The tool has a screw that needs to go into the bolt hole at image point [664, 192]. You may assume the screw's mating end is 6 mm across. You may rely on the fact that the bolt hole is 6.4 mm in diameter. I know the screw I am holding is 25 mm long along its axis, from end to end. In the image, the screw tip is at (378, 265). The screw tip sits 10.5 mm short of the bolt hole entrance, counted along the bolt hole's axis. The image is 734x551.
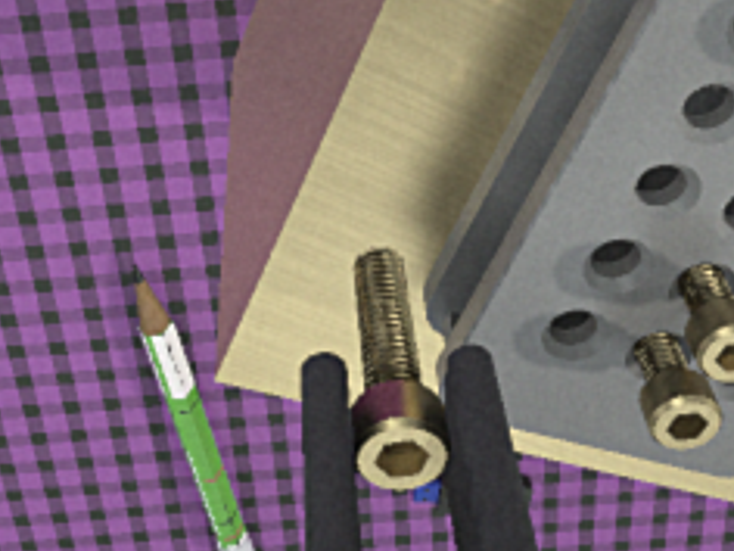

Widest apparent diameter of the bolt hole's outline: 53 px
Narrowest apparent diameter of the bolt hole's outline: 40 px
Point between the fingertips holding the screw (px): (396, 416)
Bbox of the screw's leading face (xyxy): [353, 245, 404, 285]
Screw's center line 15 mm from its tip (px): (391, 372)
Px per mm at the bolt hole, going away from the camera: 6.3
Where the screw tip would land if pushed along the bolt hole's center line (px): (371, 203)
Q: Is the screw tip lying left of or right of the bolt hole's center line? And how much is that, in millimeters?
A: Left, 34 mm
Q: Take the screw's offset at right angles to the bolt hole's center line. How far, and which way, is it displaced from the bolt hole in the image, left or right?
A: 34 mm left
